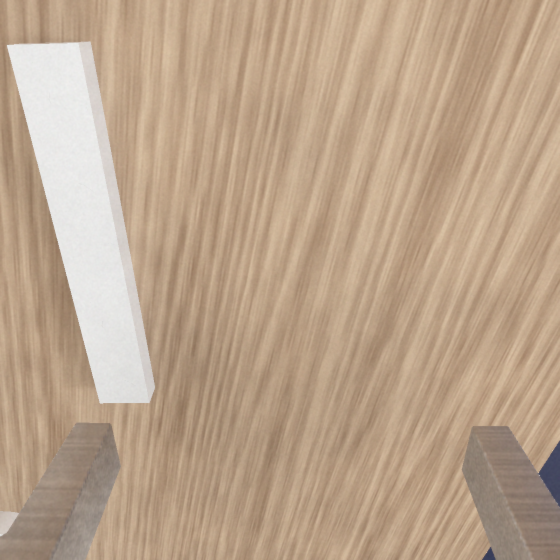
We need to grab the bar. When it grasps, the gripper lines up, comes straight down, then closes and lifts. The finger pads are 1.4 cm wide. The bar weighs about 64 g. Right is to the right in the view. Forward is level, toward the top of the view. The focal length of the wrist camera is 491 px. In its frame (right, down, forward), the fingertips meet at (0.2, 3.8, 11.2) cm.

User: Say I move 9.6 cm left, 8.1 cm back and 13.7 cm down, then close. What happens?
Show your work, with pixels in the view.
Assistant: Open fingertips: (45, 359) and (188, 360)
Their height above the table: 0.8 cm
Way in: clear.
The fingers overlap it by 0.5 cm from their tips.
Width at the pads: 2.8 cm
Once gripped, the pads press on it head-on.
Weight: about 64 g
Center of mass: (95, 250), 6.6 cm horizontally from the middle of where it's gripped
The pads can hold that.
Answer: It's held firmly, and lifts cleanly.

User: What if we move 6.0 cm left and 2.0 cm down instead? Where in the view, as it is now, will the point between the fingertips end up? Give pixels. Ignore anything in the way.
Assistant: (65, 386)

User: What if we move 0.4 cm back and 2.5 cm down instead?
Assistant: (290, 388)

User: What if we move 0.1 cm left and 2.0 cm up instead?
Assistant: (283, 526)

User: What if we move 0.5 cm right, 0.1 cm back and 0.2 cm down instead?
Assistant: (309, 442)
